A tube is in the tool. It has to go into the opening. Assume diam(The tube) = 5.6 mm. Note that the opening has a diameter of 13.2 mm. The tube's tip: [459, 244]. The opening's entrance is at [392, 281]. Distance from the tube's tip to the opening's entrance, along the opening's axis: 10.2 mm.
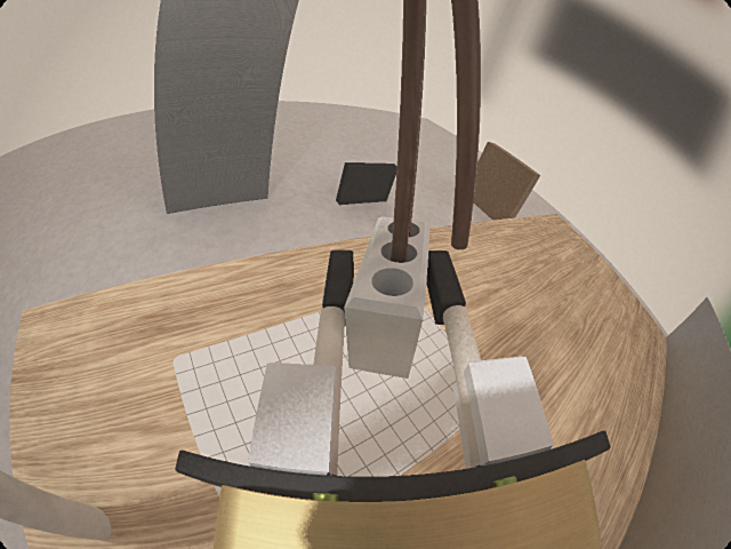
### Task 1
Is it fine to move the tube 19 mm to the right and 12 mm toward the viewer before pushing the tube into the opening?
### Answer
No. That move goes the wrong way. Tilt the tube's tail end 6.1° to the right and 10.1° away from the viewer, pivoting on its leading end. Move the tube 19 mm to the left and 12 mm toward the viewer. Then push it straight in.
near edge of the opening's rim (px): [388, 295]
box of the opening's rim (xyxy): [371, 268, 413, 296]
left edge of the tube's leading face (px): [450, 243]
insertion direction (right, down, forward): [-0.01, 0.77, 0.64]
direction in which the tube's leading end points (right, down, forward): [0.14, 0.66, 0.74]
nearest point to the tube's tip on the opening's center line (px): [394, 255]
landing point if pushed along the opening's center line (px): [453, 268]
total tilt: 11.8°
